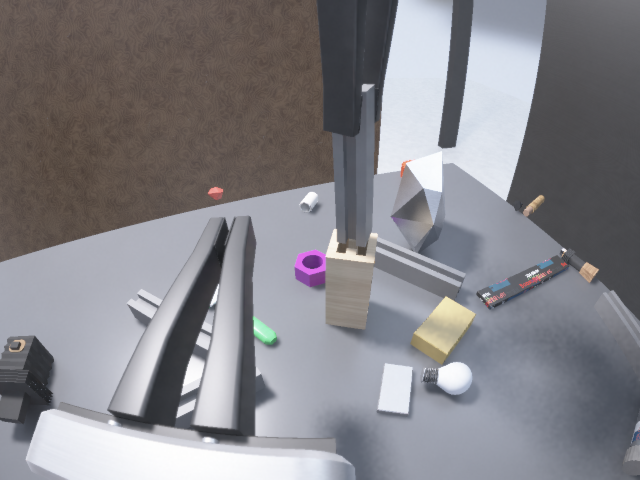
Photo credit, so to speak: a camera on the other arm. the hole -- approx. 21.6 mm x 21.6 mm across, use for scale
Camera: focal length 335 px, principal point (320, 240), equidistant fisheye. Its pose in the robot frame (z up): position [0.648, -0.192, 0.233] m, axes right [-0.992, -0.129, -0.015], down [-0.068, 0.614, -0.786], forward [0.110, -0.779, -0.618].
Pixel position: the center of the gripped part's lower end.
(354, 236)

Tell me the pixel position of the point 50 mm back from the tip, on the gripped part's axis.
(354, 175)

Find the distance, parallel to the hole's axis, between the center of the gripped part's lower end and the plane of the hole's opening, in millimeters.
5 mm

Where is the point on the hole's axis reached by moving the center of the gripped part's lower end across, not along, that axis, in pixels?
(353, 240)

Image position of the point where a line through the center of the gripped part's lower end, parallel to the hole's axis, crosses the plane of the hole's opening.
(354, 241)

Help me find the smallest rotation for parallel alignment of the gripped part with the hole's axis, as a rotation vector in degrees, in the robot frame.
[-1, -3, 0]

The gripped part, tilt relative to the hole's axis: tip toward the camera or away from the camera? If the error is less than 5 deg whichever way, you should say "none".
none

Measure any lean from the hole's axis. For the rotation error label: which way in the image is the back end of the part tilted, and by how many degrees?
Left, 2.7°

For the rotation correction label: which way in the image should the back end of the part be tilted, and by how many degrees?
Right, 2.7°

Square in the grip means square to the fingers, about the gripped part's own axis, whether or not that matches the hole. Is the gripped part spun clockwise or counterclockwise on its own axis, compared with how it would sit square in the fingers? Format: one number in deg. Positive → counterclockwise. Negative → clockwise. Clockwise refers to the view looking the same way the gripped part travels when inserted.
9.5

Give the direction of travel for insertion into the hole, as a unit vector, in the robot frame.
[0.00, 0.00, -1.00]

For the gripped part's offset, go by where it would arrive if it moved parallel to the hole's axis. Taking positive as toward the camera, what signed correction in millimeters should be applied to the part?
+5 mm

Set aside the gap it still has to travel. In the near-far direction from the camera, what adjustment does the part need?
Move it nearer the camera.

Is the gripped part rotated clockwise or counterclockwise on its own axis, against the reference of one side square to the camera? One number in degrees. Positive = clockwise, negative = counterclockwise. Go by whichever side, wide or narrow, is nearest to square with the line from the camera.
15.8

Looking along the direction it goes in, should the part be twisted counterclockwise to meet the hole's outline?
Yes.

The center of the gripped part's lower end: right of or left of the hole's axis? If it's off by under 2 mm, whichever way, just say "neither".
neither

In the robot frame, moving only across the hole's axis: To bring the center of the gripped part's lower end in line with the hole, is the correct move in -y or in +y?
+y
